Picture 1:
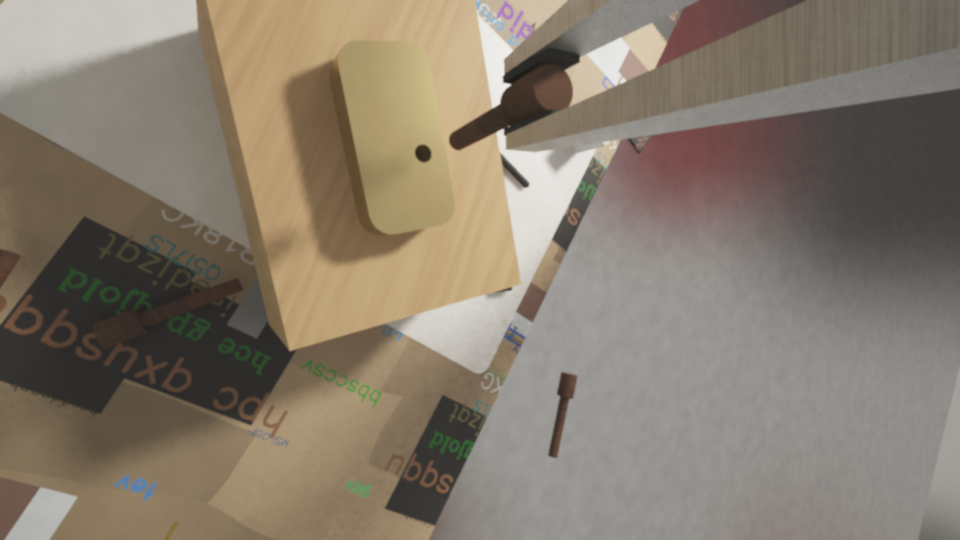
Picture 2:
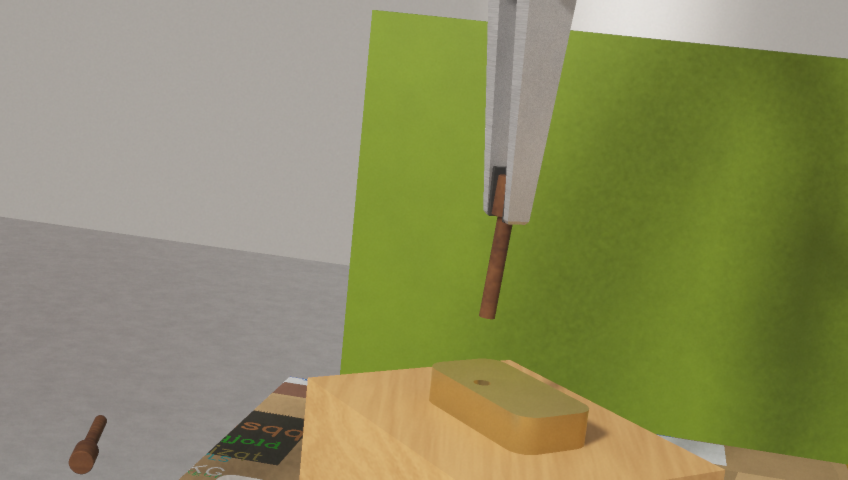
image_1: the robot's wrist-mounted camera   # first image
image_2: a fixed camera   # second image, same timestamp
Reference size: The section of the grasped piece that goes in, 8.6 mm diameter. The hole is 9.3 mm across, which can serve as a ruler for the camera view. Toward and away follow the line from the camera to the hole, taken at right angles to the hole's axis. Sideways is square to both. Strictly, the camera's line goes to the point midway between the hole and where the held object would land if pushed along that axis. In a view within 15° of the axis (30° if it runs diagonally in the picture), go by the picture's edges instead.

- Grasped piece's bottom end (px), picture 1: (457, 140)
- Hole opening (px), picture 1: (423, 153)
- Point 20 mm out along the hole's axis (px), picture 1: (439, 145)
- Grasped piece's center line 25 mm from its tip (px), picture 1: (481, 127)
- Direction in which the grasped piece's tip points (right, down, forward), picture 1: [-0.43, -0.04, 0.90]
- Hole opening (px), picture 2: (482, 382)
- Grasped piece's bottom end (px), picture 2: (486, 317)
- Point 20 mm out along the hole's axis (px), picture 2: (486, 346)
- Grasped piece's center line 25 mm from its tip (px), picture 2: (495, 271)
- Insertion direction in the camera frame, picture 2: [-0.10, 0.98, 0.19]
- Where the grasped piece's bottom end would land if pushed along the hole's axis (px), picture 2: (479, 382)
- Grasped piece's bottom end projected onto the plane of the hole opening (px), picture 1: (425, 154)
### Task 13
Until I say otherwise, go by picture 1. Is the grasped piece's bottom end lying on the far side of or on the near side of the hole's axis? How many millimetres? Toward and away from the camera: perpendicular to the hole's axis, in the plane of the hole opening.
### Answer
Far side, 0.8 mm
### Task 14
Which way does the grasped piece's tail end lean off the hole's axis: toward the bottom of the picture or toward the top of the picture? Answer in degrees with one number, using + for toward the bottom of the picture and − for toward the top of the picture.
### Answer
-2
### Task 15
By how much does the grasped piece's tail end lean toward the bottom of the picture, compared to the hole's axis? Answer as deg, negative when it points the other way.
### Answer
-2
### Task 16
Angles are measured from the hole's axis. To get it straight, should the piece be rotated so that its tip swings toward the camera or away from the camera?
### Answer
Toward the camera
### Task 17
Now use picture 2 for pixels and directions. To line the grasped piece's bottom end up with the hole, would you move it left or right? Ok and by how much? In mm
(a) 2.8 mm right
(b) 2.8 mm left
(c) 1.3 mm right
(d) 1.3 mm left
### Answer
c
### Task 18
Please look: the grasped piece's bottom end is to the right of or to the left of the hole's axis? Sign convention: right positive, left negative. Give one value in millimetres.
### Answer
-1.3
